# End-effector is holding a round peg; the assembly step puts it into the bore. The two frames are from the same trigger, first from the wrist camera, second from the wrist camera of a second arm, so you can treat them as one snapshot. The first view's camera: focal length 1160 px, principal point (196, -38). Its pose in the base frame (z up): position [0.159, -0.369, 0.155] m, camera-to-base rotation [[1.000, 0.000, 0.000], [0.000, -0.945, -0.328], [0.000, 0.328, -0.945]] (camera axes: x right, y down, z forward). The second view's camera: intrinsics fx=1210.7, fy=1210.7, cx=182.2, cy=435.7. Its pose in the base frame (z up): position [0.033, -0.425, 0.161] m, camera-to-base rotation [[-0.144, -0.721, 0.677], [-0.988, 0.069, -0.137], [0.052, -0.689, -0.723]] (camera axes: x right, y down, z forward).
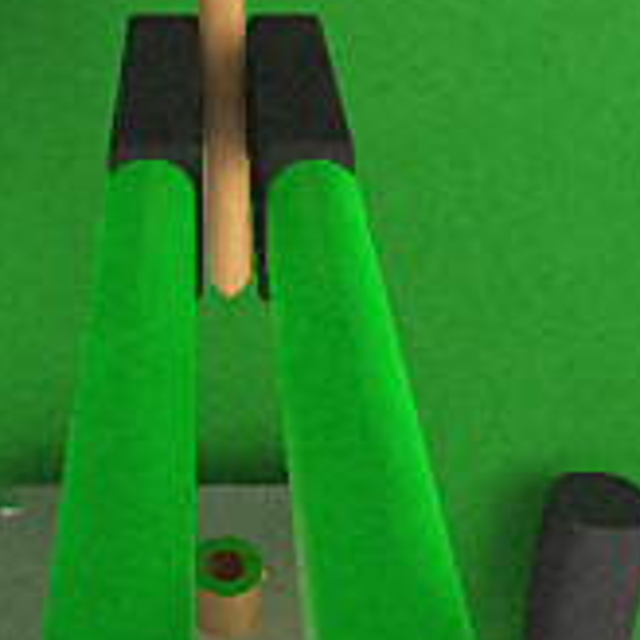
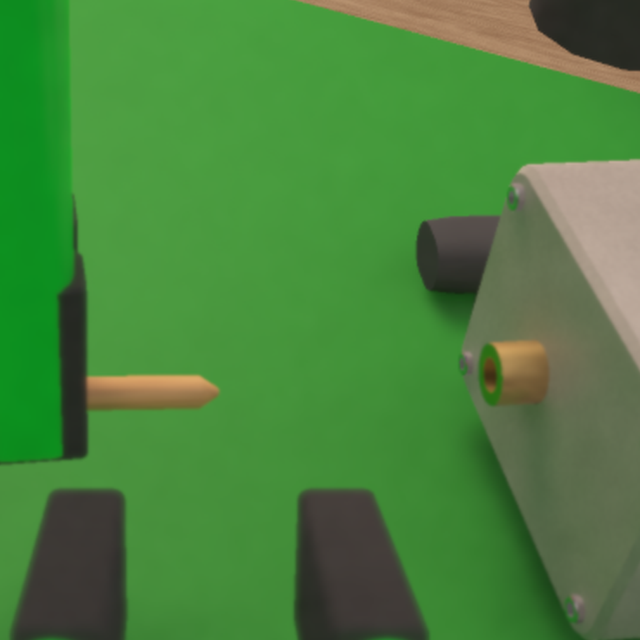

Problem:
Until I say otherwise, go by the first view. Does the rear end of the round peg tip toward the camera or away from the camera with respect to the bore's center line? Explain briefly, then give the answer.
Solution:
If it were straight, the round peg would be seen about 55° from end-on
It's seen about 49° from end-on
Its rear end leans 55 - 49 = 6° toward the camera, so its tip points away from the camera
=> toward
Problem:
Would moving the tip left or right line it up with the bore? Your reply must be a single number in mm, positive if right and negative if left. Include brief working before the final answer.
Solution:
Tip at (229, 294), bore at (226, 565)
Gap along the axis ≈ 43.9 mm
Pushed straight in, it lands at (226, 565)
Its miss has a component of 0.6 px right
Scale that way ≈ 7.26 px/mm
Offset = 0.6 / 7.26 = 0.1 mm
=> -0.1
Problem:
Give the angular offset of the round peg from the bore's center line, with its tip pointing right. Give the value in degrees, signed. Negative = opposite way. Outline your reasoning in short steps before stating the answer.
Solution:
Tip at (229, 294)
30 mm back along its center line: (223, 88)
If it were straight, that would be at (232, 75)
The difference has a component of 8.2 px left
At about 8.66 px/mm, that's 8.2 / 8.66 = 0.9 mm
Its rear end leans asin(0.9 / 30) = 2° that way, so its tip points right
=> 2
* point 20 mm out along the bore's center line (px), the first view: (227, 448)
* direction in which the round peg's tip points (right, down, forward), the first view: [0.04, 0.90, 0.43]
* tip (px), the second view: (217, 392)
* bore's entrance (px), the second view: (490, 374)
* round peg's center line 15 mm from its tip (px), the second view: (121, 393)
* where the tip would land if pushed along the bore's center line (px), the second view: (489, 374)
